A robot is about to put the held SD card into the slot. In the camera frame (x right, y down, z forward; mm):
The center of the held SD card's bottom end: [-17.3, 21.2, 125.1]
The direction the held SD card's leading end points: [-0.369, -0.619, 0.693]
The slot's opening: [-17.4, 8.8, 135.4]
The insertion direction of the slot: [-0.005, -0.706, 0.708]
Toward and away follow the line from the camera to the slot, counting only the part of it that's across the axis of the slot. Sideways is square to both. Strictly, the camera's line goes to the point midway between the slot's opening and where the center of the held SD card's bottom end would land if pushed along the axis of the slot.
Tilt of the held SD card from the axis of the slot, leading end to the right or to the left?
Left
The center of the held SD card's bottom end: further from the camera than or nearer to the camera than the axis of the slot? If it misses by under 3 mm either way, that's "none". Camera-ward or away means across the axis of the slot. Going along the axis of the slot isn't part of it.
none
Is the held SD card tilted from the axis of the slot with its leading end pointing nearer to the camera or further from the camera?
Further
